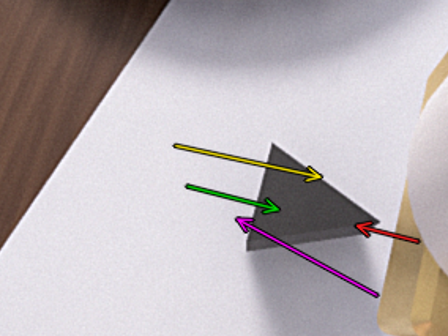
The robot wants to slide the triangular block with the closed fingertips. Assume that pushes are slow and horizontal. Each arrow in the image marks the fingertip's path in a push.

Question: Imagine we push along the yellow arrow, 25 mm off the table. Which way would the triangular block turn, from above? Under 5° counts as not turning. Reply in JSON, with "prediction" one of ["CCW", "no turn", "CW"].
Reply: {"prediction": "CW"}
